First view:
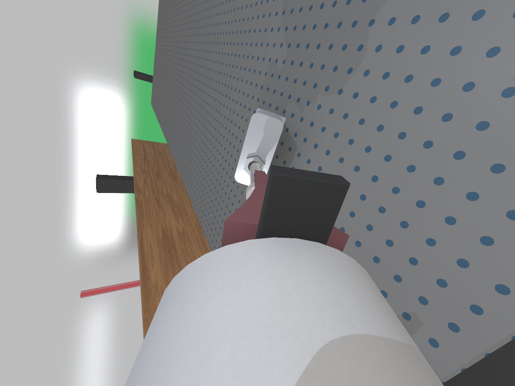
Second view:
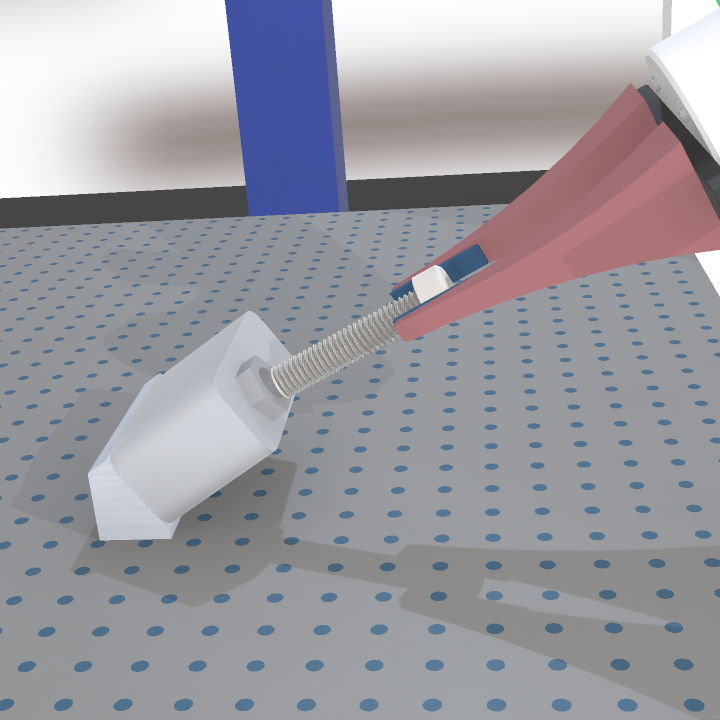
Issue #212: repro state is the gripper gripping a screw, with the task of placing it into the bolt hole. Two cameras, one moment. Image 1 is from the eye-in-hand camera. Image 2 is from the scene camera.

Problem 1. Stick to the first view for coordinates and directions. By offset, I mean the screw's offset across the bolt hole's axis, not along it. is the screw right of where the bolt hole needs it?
yes
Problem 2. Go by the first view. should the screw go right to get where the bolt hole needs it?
no
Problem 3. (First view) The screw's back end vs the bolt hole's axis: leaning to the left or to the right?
right
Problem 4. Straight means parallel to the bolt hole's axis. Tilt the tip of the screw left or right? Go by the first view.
Right
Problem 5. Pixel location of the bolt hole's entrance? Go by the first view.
[254, 167]
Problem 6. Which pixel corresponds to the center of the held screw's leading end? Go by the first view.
[255, 168]
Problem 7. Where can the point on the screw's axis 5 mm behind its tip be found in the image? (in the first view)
[255, 169]
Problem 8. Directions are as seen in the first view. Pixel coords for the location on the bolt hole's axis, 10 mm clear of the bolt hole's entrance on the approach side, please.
[253, 170]
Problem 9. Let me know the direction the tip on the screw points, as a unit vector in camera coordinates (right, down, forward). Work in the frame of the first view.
[-0.04, -0.43, 0.90]
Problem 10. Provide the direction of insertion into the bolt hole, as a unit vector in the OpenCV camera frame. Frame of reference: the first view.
[0.08, -0.42, 0.90]
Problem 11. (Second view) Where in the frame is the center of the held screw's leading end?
[279, 383]
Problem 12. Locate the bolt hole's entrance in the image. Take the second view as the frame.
[271, 382]
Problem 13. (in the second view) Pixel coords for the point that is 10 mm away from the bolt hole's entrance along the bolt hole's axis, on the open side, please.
[294, 366]
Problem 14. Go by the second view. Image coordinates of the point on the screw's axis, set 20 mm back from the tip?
[330, 355]
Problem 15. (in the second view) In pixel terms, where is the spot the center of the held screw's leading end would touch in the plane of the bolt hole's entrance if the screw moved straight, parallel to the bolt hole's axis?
[274, 386]
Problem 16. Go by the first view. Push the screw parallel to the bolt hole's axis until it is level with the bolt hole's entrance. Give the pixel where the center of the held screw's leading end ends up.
[255, 167]
